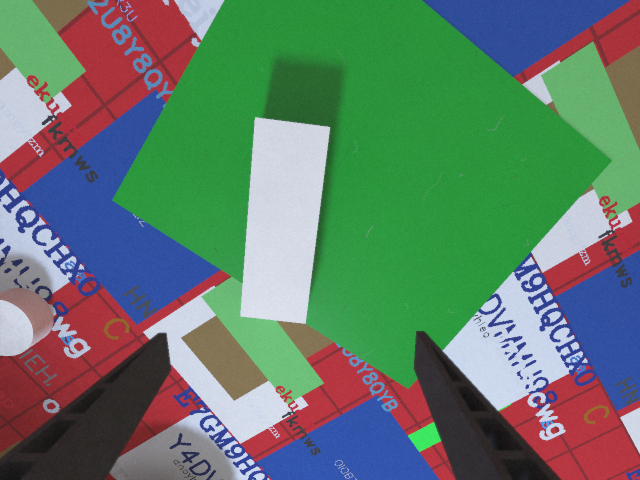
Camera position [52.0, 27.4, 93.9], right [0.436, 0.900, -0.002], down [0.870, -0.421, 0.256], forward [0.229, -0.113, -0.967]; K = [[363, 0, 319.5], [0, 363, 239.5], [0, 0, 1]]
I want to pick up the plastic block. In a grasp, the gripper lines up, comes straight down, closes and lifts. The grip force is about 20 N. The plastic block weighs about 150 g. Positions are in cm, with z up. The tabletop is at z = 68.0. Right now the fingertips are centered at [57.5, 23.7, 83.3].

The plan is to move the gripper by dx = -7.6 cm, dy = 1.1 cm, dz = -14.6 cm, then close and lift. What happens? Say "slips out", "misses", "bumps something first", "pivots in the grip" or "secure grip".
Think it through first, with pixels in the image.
Open fingertips: [211, 132] and [332, 131]
Their height above the table: 0.6 cm
Way in: clear.
The fingers overlap it by 2.1 cm from their tips.
Width at the pads: 4.5 cm
Once gripped, the pads press on it head-on.
Weight: about 150 g
Center of mass: [284, 223], 6.3 cm horizontally from the middle of where it's gripped
The pads can hold that.
Answer: secure grip

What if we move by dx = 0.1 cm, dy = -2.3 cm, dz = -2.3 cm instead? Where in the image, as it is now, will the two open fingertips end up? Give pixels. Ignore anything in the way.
[144, 343] and [347, 342]

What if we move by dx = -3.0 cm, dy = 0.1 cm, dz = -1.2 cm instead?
[139, 260] and [375, 258]
